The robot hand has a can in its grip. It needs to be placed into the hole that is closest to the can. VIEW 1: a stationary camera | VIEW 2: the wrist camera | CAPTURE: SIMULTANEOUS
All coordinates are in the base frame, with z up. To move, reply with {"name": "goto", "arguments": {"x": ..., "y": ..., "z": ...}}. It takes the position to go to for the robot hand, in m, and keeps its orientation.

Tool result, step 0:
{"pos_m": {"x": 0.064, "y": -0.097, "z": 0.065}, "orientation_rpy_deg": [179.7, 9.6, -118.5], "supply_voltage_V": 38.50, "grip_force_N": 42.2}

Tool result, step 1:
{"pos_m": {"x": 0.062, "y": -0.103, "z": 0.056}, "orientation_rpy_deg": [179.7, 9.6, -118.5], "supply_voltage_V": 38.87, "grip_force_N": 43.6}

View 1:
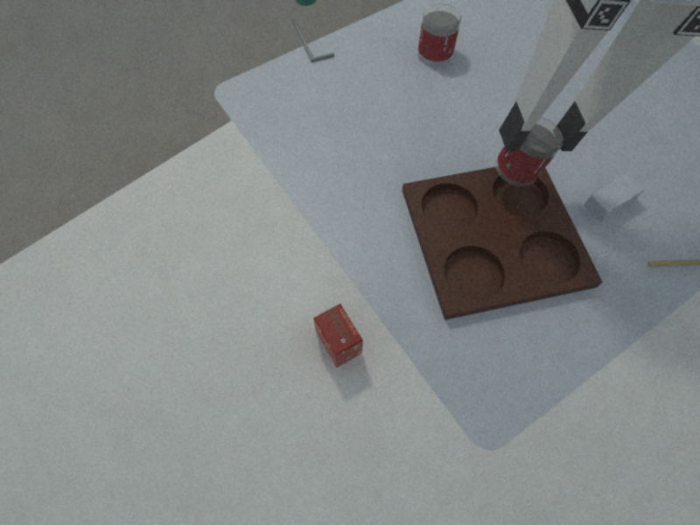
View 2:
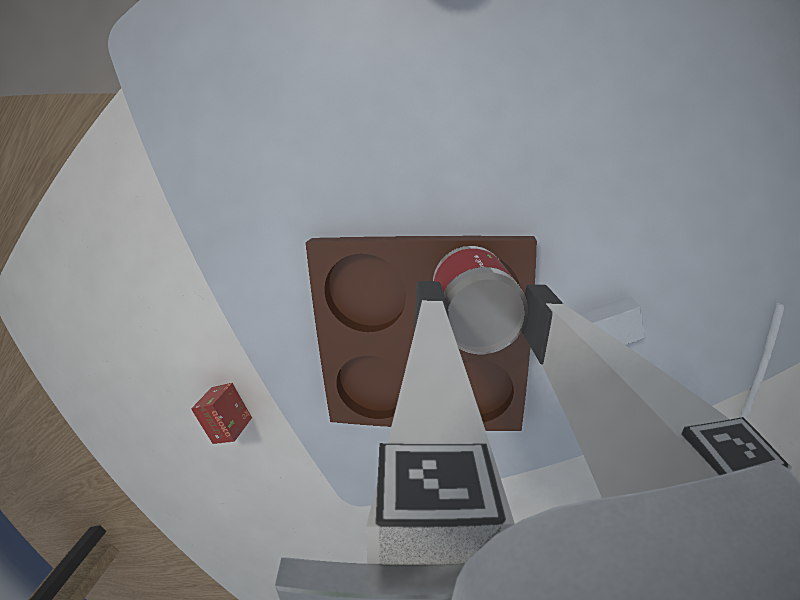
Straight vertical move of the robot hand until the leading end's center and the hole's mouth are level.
{"name": "goto", "arguments": {"x": 0.062, "y": -0.103, "z": 0.042}}
